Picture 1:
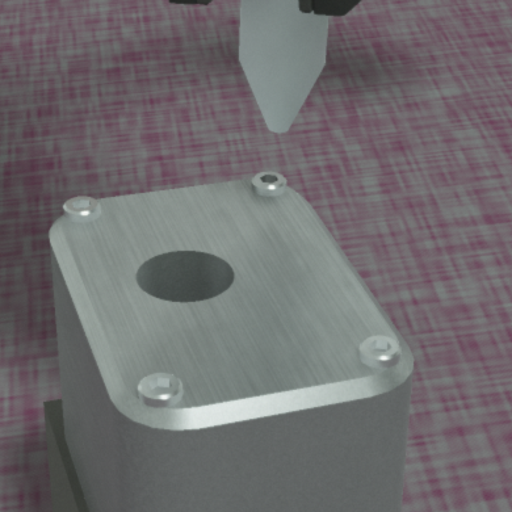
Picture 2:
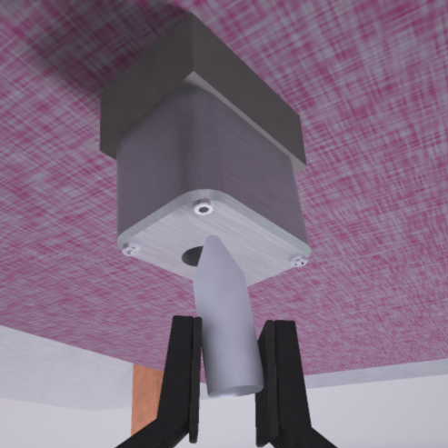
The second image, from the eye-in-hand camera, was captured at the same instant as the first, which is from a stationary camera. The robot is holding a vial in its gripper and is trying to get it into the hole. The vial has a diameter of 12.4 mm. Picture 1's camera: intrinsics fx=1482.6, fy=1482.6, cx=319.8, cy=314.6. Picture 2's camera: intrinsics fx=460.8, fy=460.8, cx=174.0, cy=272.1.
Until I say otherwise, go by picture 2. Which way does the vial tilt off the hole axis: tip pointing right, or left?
Left

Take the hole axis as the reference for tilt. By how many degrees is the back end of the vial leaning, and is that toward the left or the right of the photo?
2.5°, toward the right.

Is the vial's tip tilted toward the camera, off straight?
Yes.

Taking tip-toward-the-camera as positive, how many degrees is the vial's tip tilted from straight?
2.1 degrees

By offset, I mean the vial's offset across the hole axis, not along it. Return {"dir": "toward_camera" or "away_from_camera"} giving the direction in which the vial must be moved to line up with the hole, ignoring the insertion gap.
{"dir": "away_from_camera"}

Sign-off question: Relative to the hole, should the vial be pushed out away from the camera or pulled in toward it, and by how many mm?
Out away from the camera, 28 mm
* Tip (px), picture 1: (278, 127)
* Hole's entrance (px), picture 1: (185, 275)
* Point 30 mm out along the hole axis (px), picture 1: (181, 72)
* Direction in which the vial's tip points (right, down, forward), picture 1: [-0.06, 0.81, 0.59]
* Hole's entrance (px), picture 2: (202, 256)
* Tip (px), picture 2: (212, 238)
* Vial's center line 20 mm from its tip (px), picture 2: (224, 314)
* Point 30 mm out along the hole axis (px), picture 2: (212, 349)
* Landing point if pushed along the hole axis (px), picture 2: (208, 203)
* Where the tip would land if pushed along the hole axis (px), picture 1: (277, 189)

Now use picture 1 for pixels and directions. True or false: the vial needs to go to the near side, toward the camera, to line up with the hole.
True
